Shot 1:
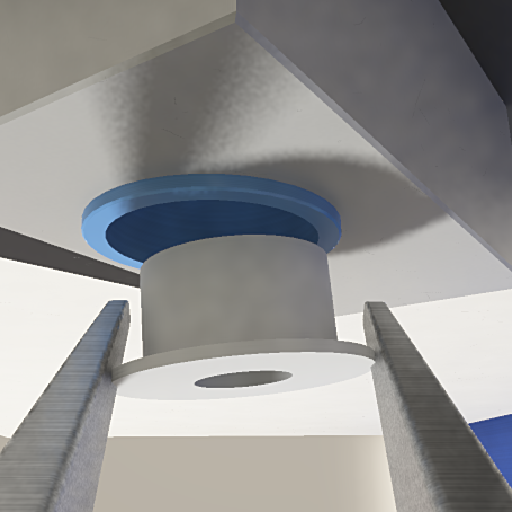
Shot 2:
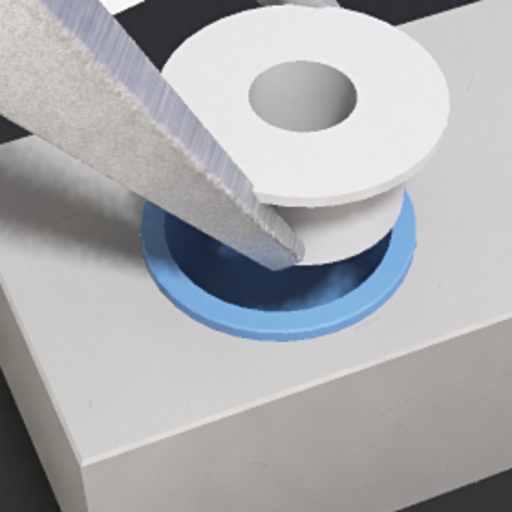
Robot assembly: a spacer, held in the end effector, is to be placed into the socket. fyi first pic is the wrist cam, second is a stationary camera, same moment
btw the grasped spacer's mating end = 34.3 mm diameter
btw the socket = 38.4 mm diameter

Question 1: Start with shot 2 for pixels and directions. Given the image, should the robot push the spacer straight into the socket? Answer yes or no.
No. Swing the spacer's back end 4° toward the camera, pivoting on its leading end. Shift the spacer 3.7 mm left and 3.2 mm toward the camera. Then slide it straight in.
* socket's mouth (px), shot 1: [213, 241]
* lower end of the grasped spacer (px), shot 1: [234, 268]
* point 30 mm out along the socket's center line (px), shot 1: [211, 410]
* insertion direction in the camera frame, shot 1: [-0.01, -0.95, 0.32]
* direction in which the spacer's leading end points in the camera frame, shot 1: [-0.09, -0.94, 0.32]
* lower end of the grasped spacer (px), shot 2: [300, 191]
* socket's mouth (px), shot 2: [278, 222]
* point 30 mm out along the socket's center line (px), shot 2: [277, 92]
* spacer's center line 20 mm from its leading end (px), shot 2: [302, 98]
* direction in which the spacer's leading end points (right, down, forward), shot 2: [-0.02, 0.63, 0.78]
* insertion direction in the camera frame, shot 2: [-0.01, 0.56, 0.83]
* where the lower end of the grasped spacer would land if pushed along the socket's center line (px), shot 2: [300, 208]
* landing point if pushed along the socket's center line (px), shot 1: [234, 246]
